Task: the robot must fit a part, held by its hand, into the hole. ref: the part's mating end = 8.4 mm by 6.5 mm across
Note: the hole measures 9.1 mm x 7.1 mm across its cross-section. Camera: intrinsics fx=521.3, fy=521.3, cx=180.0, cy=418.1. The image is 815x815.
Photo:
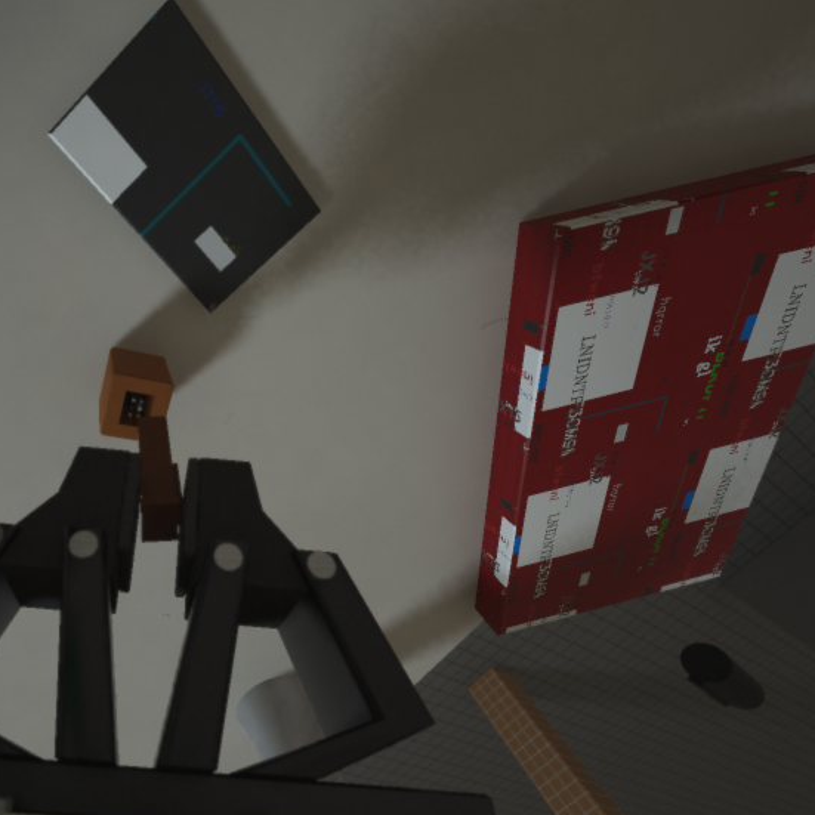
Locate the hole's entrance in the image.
(136, 410)

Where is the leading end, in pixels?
(152, 430)

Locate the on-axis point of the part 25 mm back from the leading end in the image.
(158, 507)

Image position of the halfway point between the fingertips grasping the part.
(162, 483)

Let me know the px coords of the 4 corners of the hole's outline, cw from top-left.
(126, 390), (155, 395), (146, 428), (118, 424)

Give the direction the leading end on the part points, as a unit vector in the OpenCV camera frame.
[-0.09, -0.58, 0.81]

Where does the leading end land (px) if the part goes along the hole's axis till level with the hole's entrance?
(149, 417)

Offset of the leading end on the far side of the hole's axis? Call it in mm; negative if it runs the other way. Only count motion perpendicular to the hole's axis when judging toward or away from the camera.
2.7

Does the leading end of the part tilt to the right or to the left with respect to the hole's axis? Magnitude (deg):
right, 4°

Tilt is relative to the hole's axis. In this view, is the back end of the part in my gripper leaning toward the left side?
Yes

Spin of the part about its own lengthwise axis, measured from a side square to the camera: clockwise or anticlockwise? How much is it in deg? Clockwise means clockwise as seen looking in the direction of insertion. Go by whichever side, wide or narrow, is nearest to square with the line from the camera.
clockwise, 4°

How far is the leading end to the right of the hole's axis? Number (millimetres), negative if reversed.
2.7

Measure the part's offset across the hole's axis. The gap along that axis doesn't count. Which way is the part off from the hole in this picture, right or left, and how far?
Right, 2.7 mm

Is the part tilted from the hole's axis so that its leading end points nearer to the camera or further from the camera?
nearer

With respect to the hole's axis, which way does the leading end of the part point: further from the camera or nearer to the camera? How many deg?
nearer, 8°

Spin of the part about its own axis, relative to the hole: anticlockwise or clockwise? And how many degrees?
anticlockwise, 14°

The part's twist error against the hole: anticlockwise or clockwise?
The twist error is anticlockwise.

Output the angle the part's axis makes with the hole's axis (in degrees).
9°
